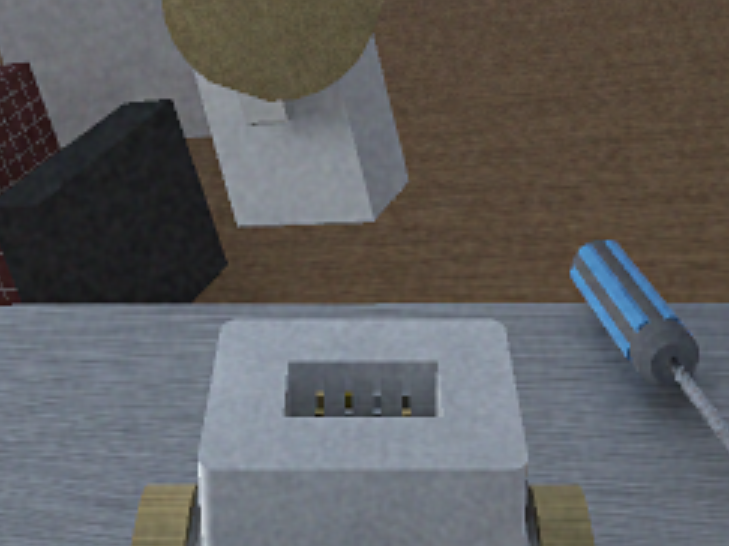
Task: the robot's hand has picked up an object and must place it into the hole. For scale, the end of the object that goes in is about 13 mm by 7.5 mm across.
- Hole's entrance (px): [363, 387]
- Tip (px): [324, 206]
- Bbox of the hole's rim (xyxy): [283, 361, 442, 416]
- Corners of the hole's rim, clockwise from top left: [288, 361], [437, 361], [442, 416], [283, 416]
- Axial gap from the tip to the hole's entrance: 15.8 mm
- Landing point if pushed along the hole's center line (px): [325, 364]
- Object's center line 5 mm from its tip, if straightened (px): [323, 153]
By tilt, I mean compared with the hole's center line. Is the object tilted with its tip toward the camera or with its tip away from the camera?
It's tilted 6° with its tip toward the camera.
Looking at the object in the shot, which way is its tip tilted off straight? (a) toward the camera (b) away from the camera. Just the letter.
a
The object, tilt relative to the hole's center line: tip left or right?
Right
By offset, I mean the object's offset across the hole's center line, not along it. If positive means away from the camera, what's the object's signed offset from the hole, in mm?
+3.4 mm
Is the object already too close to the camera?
No
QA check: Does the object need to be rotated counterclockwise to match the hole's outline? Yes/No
Yes
